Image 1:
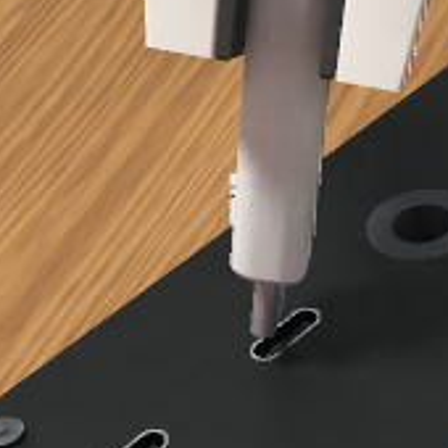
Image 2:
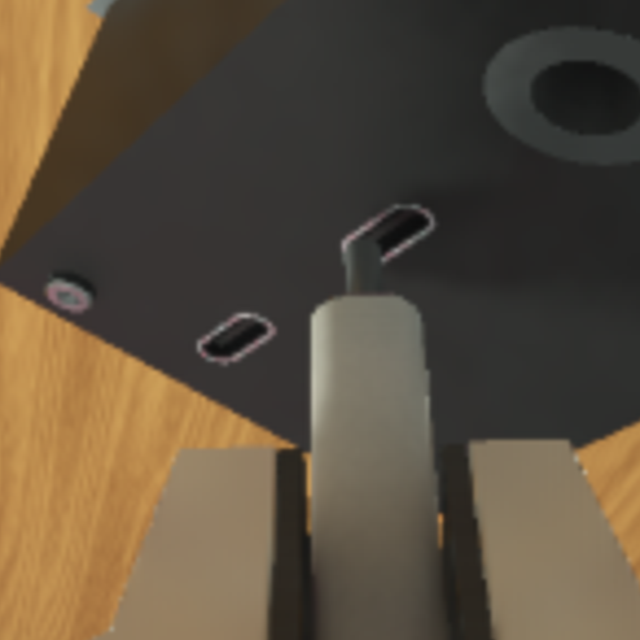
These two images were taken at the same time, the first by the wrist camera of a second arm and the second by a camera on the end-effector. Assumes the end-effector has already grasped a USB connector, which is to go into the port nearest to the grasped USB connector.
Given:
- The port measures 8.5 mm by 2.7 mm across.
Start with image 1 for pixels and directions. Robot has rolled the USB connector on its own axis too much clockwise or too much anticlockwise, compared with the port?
anticlockwise
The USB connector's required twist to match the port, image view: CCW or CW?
CW
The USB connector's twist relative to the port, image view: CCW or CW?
CCW
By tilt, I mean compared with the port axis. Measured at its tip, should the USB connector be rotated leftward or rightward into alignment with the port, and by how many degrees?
Rightward, 17°
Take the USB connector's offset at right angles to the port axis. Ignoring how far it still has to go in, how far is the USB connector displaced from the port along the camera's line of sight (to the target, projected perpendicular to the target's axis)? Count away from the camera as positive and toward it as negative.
-1 mm
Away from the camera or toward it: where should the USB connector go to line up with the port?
Away from it
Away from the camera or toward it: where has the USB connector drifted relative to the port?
Toward it
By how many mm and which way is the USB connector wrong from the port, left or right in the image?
1 mm left
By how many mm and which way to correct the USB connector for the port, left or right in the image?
1 mm right
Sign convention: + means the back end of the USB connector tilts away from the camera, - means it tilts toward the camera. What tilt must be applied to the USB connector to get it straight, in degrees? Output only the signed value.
-8
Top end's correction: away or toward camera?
toward
